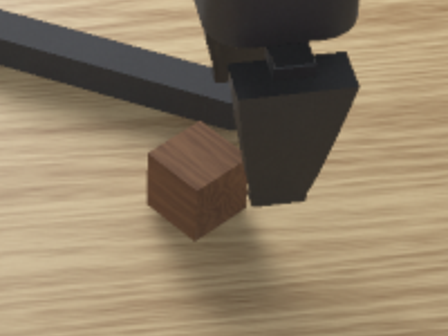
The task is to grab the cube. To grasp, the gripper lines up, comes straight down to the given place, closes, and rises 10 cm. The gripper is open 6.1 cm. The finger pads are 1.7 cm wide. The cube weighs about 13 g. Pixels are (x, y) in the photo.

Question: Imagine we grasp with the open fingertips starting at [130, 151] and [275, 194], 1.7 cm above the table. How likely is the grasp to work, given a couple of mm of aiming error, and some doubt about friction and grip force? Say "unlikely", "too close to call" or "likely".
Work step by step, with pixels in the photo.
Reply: Way in: clear.
The fingers overlap it by 1.1 cm from their tips.
Width at the pads: 3.6 cm
Once gripped, the pads press on it head-on.
Weight: about 13 g
Center of mass: [197, 181], 0.3 cm horizontally from the middle of where it's gripped
The pads can hold that.
Answer: likely
